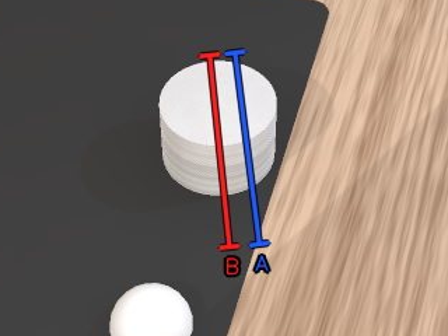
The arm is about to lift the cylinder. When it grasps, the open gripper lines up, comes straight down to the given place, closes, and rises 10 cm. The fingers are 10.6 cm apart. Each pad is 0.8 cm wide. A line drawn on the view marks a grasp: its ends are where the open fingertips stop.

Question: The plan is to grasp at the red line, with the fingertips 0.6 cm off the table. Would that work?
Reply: Yes.
